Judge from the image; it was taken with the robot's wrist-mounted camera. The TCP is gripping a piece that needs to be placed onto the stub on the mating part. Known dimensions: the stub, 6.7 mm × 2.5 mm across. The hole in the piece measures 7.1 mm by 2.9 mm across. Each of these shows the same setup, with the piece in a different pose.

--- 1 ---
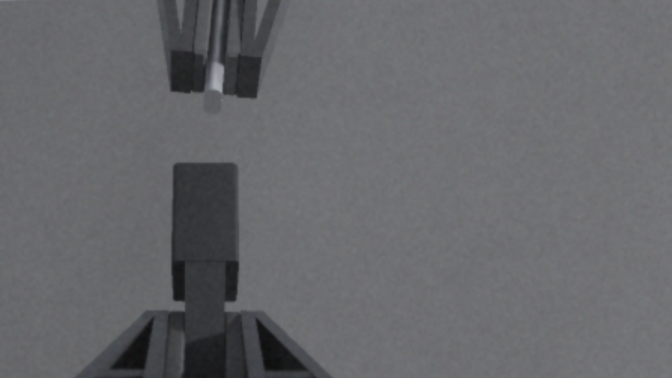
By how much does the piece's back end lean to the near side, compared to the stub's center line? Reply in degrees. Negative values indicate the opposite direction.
2.8
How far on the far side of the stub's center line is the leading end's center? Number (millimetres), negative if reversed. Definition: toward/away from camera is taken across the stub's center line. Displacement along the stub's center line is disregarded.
4.2
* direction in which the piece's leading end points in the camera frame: [0.01, -0.85, 0.53]

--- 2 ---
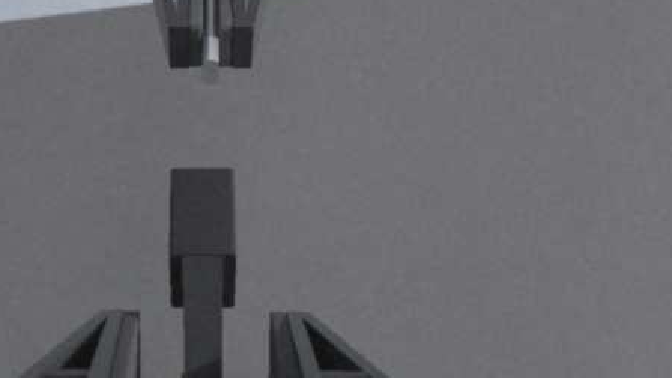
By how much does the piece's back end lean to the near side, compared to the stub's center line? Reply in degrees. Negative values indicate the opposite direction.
9.9
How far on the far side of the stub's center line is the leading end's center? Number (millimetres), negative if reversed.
0.3
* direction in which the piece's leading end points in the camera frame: [0.00, -0.76, 0.65]

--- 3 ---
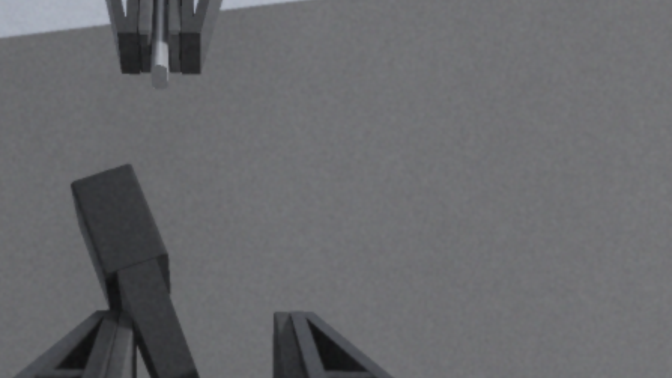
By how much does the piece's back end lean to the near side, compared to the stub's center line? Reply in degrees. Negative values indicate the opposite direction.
2.4
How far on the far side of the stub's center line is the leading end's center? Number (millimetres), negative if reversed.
-4.7
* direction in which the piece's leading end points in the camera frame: [-0.35, -0.79, 0.51]

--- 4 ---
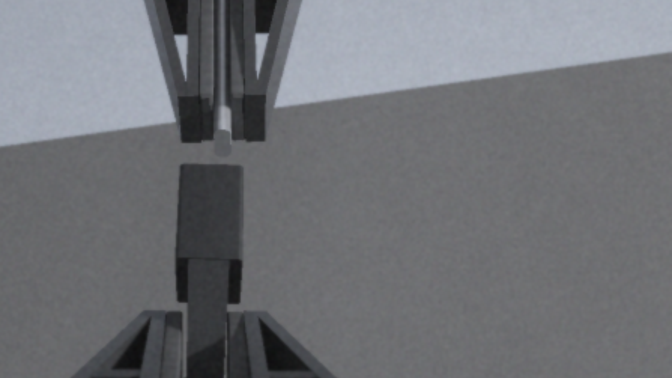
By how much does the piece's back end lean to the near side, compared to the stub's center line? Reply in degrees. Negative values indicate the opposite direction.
-3.4
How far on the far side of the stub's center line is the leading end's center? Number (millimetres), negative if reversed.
-1.1
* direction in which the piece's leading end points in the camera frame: [0.04, -0.82, 0.57]

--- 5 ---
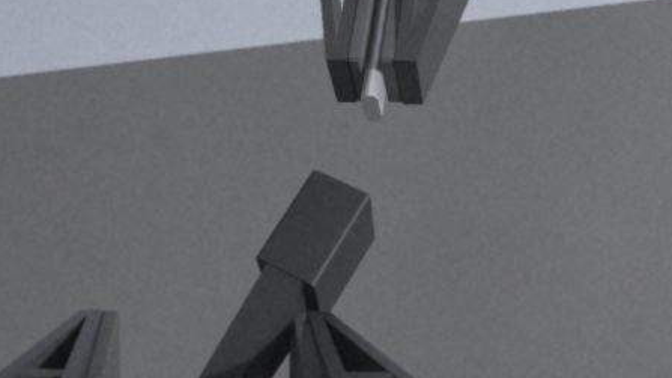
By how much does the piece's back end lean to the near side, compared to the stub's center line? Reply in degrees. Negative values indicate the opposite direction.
-3.2
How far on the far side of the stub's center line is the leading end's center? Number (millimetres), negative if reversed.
0.1
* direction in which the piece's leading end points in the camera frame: [0.54, -0.76, 0.35]

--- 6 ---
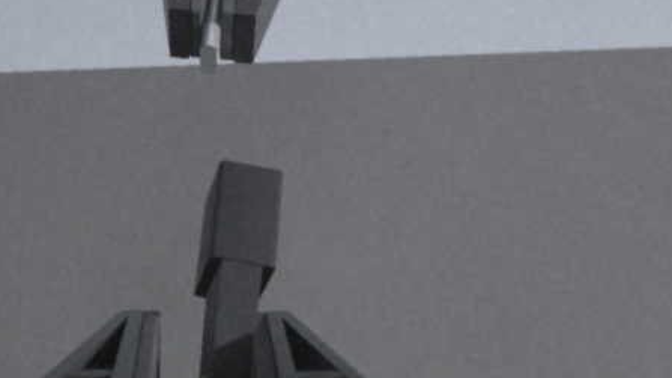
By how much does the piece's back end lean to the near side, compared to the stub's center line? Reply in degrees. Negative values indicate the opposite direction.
-3.5
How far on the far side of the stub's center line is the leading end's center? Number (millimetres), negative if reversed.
4.1
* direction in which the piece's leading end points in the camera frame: [0.11, -0.84, 0.53]

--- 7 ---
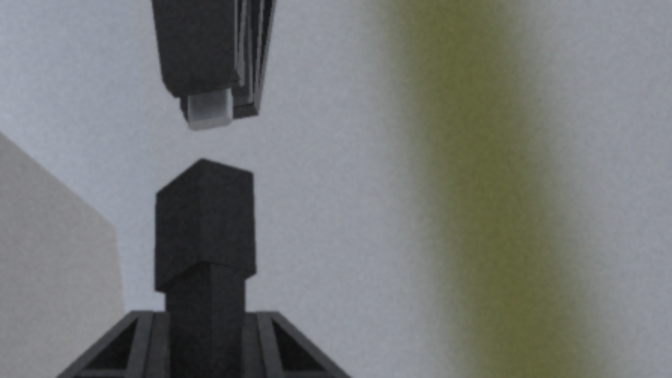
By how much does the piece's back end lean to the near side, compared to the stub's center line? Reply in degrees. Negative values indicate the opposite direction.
-3.7
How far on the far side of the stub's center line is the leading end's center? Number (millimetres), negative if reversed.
-0.9
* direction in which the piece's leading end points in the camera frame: [0.00, -0.88, 0.48]

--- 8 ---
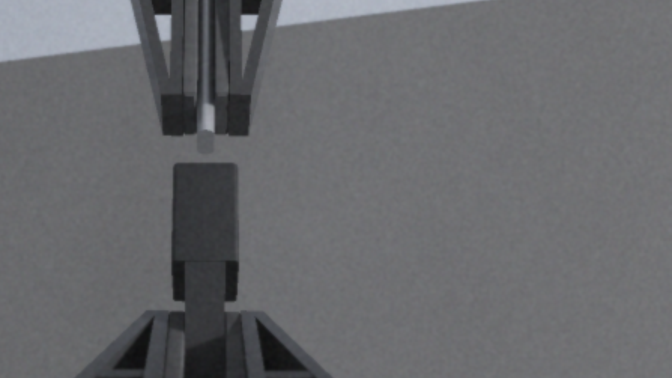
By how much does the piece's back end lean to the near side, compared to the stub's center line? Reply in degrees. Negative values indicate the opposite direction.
0.0
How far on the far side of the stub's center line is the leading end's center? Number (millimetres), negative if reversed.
0.0
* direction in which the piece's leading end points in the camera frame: [0.01, -0.85, 0.53]
